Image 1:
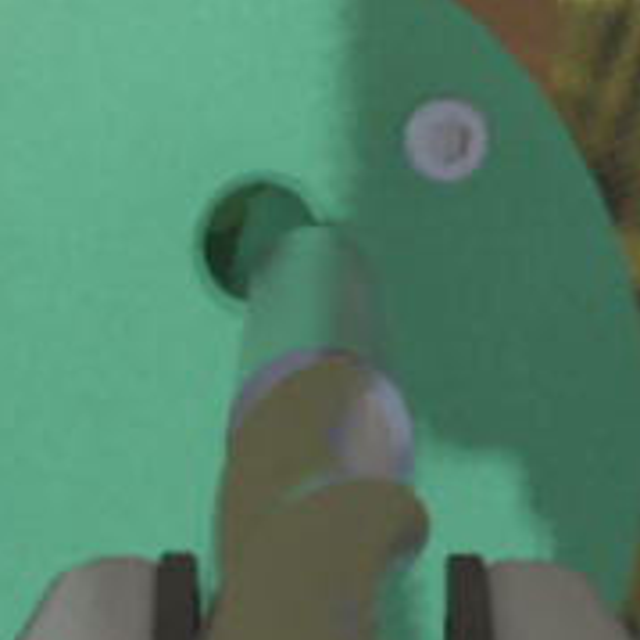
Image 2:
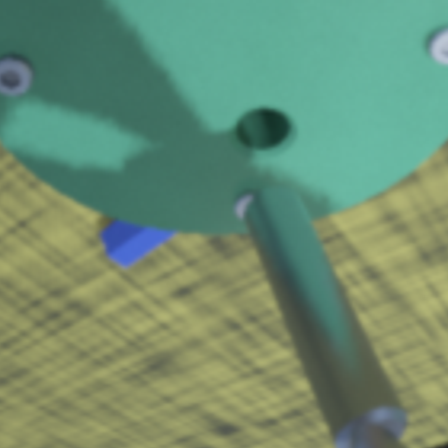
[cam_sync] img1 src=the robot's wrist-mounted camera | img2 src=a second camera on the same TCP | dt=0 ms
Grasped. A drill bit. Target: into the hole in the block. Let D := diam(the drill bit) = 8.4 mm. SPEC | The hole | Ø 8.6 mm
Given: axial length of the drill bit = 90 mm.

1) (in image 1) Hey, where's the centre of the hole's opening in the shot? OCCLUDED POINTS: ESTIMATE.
(264, 246)
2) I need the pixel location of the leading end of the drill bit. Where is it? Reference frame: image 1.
(315, 292)
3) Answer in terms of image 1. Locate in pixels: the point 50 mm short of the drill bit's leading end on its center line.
(319, 507)
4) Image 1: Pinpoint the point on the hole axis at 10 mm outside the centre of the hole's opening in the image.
(296, 282)
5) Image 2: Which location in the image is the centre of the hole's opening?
(263, 133)
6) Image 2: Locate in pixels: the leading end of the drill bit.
(271, 207)
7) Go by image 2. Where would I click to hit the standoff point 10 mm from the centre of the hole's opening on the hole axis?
(265, 178)
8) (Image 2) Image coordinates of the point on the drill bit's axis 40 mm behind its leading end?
(373, 435)
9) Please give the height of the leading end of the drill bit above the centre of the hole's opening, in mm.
15.5 mm
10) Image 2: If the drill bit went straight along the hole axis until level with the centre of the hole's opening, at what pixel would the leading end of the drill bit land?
(266, 135)
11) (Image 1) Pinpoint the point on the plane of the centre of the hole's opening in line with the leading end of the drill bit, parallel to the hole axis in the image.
(264, 236)
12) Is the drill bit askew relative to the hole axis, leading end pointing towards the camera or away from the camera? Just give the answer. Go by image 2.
Away
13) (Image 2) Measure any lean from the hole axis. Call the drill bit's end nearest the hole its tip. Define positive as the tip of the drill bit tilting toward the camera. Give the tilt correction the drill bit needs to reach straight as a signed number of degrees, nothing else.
7
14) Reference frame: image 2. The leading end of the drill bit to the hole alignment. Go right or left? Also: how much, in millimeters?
Left, 0.6 mm
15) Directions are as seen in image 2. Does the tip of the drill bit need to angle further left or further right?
Further right
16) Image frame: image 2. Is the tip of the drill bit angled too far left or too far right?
Too far left
